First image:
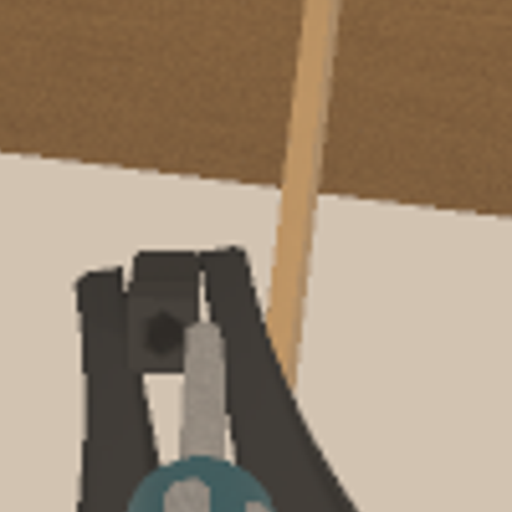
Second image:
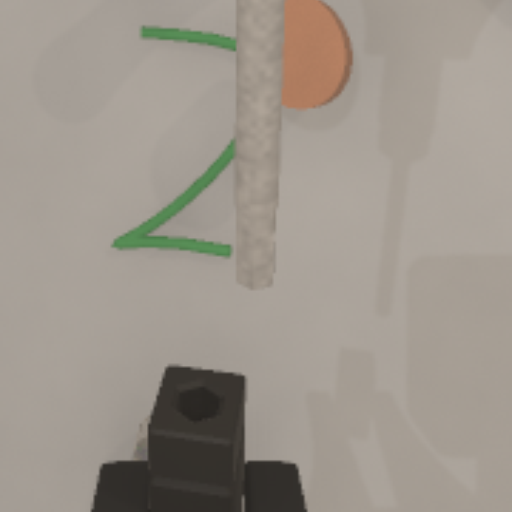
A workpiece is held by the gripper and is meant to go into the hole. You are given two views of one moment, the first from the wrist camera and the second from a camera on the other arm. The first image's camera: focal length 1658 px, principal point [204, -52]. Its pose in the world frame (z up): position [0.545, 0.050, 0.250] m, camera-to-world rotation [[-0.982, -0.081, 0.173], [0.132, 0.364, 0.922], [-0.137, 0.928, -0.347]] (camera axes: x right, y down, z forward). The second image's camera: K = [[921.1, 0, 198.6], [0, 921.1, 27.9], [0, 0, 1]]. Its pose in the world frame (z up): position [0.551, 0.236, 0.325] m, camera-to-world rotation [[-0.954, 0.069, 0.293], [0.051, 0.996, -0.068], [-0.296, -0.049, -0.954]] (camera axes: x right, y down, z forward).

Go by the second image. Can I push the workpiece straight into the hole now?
No. Turn the workpiece 2 deg clockwise, as seen from its rear end. Move the workpiece 6.3 mm left and 3.4 mm toward the camera. Then guide it straight in.
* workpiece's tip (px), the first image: [204, 336]
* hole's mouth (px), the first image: [162, 334]
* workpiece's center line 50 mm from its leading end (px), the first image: [201, 500]
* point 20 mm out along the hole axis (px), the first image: [157, 385]
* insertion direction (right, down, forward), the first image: [0.01, -0.07, 1.00]
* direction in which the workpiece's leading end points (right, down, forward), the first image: [0.01, -0.07, 1.00]
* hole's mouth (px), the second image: [198, 400]
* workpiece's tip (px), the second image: [254, 278]
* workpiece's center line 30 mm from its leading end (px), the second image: [260, 31]
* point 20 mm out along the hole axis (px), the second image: [196, 255]
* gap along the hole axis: 14.5 mm
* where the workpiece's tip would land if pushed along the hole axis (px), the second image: [252, 379]
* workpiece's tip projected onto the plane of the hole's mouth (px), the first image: [205, 303]
